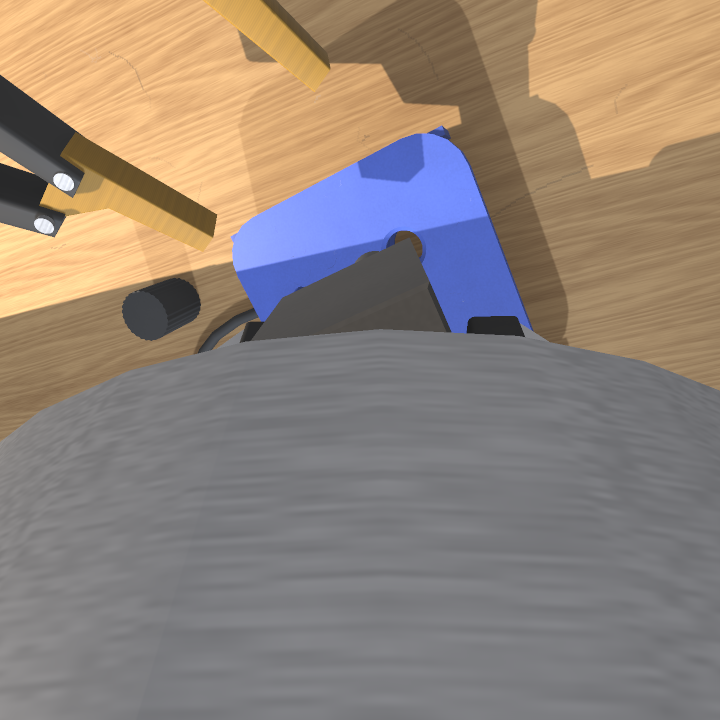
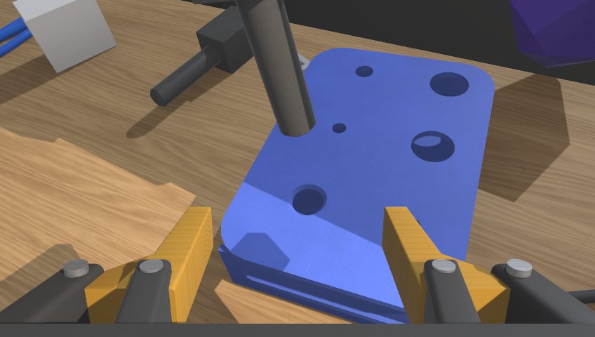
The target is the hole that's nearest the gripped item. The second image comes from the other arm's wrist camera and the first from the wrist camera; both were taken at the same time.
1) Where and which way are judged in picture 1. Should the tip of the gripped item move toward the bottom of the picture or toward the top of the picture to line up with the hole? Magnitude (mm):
0.0 mm
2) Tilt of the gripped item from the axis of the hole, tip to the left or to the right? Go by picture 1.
left
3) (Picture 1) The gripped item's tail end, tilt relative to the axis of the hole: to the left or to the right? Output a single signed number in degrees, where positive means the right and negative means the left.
11.6
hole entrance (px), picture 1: [403, 250]
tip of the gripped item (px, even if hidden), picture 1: [375, 273]
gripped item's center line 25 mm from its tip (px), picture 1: [374, 294]
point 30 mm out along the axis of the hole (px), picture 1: [388, 265]
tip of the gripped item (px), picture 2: [298, 127]
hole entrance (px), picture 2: [307, 199]
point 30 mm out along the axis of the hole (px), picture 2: [300, 151]
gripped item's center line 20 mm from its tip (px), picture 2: [283, 78]
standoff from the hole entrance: 43.5 mm
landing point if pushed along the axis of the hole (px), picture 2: [309, 201]
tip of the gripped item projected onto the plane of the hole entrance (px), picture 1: [400, 249]
